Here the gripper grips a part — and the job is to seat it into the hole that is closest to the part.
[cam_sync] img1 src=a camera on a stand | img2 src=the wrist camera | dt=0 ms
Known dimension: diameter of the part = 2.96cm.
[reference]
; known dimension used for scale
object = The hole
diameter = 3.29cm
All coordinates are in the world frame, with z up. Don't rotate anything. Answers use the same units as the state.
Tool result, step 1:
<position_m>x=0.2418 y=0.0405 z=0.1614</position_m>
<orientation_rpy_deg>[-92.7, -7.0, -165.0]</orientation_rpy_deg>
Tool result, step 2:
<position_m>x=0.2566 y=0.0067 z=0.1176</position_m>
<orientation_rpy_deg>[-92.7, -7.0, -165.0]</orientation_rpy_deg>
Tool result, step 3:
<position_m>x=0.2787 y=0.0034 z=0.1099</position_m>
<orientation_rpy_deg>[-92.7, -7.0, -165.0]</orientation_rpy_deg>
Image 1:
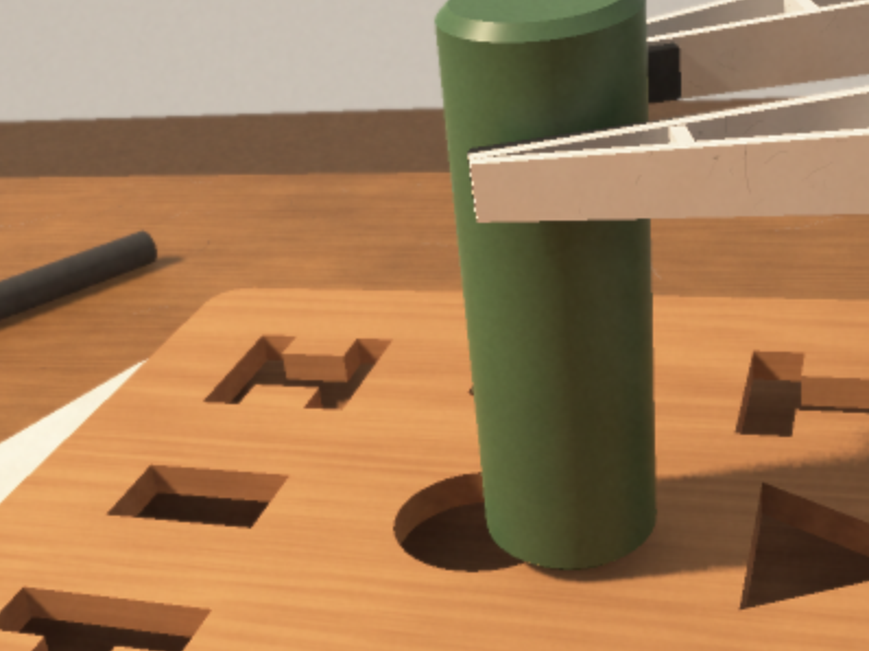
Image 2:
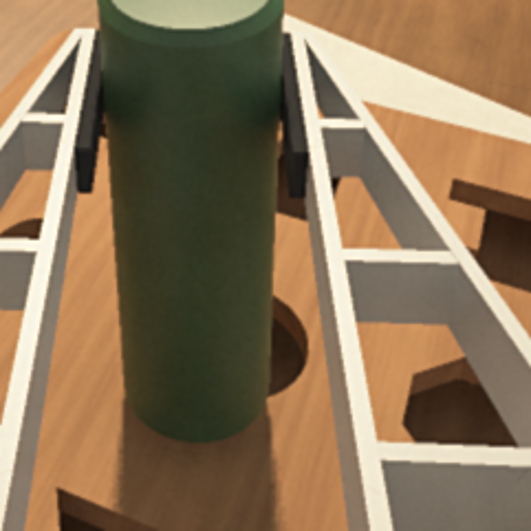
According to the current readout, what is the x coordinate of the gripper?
0.2787 m
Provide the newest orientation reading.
[-92.7, -7.0, -165.0]
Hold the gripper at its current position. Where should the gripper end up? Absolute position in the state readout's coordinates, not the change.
x=0.2787 y=0.0034 z=0.1099
